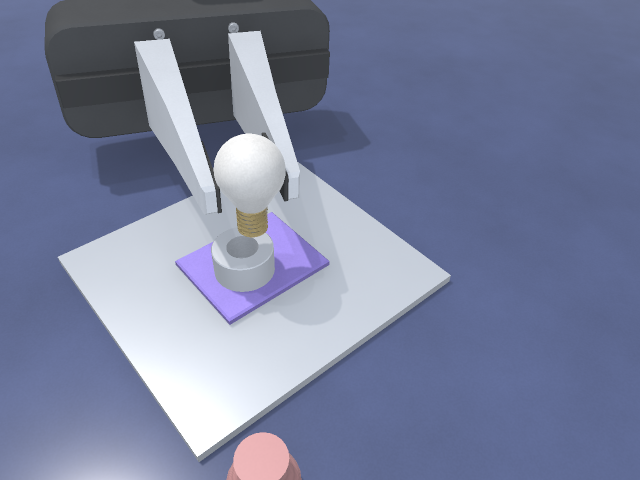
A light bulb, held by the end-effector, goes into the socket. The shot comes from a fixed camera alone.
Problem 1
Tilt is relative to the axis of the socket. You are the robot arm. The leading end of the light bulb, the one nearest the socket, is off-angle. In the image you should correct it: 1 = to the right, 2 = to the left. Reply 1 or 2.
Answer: 1
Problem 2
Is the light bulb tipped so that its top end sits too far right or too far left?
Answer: right
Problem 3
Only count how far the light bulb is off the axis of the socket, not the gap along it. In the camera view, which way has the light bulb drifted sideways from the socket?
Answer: To the right
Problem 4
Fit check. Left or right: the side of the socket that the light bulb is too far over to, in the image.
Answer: Right
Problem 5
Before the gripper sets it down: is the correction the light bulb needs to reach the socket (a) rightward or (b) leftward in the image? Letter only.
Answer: b
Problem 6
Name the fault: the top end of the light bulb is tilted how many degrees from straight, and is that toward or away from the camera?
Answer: 2 degrees away from the camera
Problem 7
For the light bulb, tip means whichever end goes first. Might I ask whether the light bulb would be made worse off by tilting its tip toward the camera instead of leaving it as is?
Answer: Yes
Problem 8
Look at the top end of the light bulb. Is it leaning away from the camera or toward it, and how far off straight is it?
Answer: Away from the camera, 2 degrees
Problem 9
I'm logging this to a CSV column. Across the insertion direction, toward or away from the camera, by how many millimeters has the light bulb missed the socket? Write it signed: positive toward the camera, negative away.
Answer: 2.0
